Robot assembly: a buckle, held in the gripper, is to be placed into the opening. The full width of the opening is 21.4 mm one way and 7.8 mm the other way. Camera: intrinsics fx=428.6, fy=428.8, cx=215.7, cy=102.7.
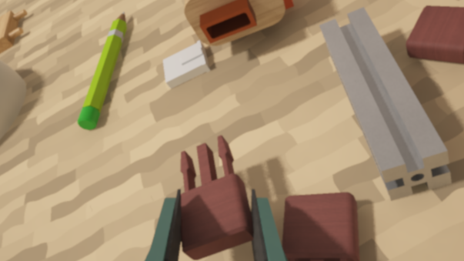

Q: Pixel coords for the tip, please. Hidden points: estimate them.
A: (204, 148)

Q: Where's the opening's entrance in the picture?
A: (228, 26)

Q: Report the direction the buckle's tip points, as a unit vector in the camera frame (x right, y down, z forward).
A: [-0.13, -0.68, 0.72]

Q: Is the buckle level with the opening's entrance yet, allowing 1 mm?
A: No

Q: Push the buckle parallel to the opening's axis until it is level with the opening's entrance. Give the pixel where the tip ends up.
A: (203, 45)

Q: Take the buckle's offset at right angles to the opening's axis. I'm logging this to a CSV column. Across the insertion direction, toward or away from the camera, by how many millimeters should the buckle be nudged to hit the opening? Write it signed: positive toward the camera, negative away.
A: 11.2

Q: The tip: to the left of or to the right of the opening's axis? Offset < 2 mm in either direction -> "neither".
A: Left

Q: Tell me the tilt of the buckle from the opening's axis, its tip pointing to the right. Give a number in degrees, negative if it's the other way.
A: -6

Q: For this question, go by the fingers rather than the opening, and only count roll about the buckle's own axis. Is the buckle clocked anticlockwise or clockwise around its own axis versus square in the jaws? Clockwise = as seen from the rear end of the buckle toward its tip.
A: Anticlockwise

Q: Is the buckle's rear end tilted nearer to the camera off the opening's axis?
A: Yes

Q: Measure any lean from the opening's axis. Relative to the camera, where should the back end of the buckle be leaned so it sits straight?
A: Away from the camera
